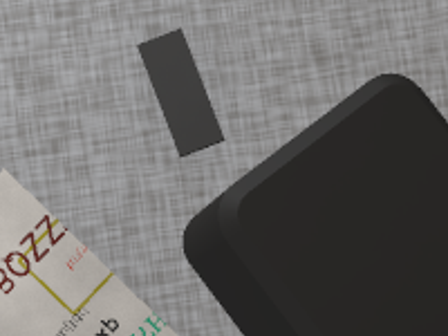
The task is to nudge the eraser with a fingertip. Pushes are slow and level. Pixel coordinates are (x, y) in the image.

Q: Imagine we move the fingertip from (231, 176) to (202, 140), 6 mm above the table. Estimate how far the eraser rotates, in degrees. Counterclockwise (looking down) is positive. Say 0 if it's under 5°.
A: 0
